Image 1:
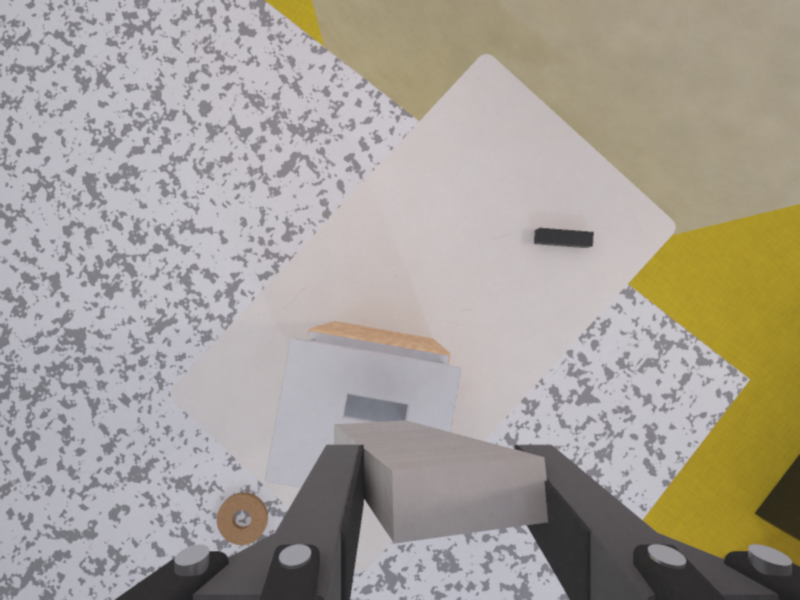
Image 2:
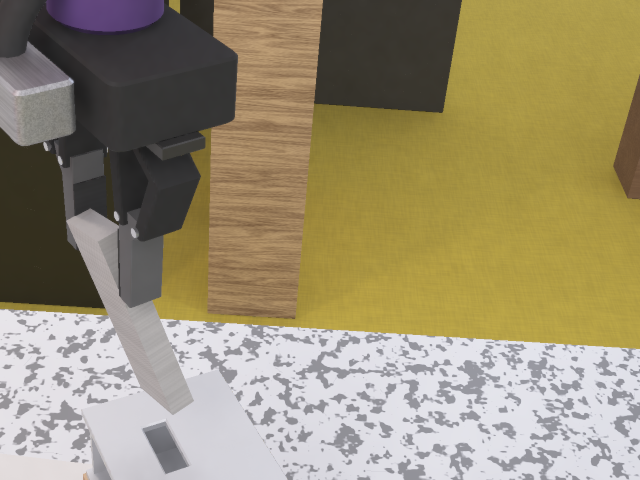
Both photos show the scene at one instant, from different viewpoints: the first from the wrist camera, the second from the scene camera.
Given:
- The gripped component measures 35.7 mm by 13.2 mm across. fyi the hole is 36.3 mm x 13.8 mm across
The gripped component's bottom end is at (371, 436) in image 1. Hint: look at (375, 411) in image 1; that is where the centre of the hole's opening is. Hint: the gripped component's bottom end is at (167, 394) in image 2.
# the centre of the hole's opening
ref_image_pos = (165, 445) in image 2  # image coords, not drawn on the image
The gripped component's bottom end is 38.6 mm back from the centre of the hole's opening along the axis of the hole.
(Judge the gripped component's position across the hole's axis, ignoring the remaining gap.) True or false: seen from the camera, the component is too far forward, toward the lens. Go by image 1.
False
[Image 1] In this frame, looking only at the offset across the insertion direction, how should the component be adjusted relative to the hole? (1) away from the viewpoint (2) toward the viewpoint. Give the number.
2
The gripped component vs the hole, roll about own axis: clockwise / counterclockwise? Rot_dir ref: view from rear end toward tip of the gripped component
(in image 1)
Counterclockwise
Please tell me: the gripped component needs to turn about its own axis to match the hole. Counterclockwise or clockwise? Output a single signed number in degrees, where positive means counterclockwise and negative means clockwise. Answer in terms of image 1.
-10
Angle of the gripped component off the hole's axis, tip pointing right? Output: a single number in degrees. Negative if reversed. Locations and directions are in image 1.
-13
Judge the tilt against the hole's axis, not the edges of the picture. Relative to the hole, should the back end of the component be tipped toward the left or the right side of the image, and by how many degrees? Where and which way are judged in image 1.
Toward the left side, 13 degrees
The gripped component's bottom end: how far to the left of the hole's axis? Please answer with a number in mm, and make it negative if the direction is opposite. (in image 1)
0
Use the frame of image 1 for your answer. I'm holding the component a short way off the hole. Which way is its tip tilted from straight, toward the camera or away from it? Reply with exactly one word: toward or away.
away
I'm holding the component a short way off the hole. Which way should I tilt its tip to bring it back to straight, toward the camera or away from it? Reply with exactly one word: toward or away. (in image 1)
toward
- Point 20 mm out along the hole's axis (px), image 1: (373, 422)
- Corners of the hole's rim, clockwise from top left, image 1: (346, 394), (408, 405), (404, 428), (342, 417)
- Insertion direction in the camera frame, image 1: [0.00, 0.02, 1.00]
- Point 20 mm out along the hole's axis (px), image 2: (165, 419)
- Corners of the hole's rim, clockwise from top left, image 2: (142, 427), (165, 420), (189, 464), (165, 472)
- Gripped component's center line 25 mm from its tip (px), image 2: (151, 358)
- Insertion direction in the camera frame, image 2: [-0.08, 0.81, 0.58]
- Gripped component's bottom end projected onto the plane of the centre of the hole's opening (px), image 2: (167, 445)
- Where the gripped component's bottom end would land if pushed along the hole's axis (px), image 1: (375, 413)
